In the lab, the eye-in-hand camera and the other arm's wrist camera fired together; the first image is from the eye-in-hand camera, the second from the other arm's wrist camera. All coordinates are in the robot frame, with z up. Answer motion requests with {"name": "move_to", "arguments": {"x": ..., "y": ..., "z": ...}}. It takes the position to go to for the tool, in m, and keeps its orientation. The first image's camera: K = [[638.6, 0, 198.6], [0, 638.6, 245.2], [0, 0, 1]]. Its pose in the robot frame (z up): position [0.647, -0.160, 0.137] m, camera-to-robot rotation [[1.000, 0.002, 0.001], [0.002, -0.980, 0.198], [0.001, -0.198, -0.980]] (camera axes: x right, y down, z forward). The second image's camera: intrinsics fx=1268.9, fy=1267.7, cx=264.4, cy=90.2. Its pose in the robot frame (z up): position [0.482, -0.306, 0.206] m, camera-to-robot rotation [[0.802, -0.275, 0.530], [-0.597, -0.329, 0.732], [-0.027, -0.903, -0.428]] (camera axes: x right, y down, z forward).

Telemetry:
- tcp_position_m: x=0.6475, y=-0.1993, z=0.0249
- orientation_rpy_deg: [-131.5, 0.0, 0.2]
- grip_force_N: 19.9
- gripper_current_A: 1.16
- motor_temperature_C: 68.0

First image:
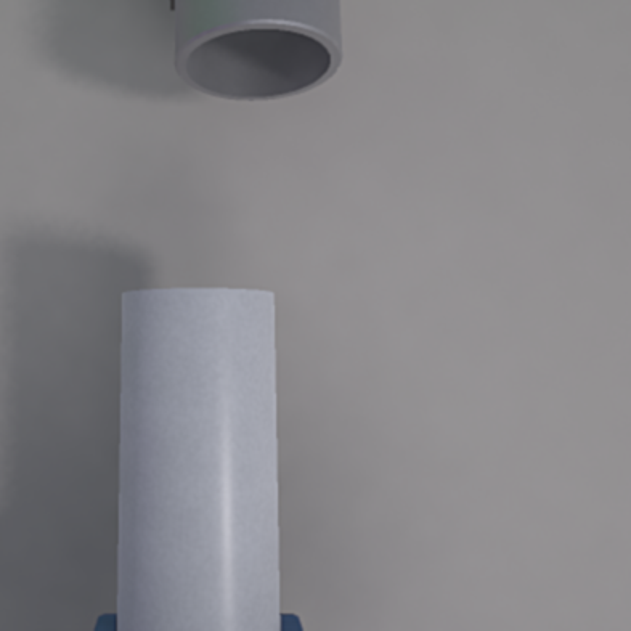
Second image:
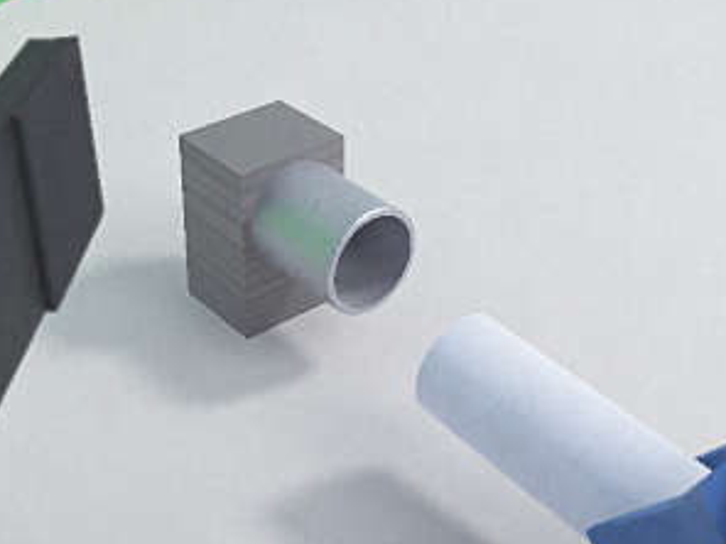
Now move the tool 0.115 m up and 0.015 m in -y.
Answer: {"name": "move_to", "arguments": {"x": 0.6475, "y": -0.2143, "z": 0.1399}}
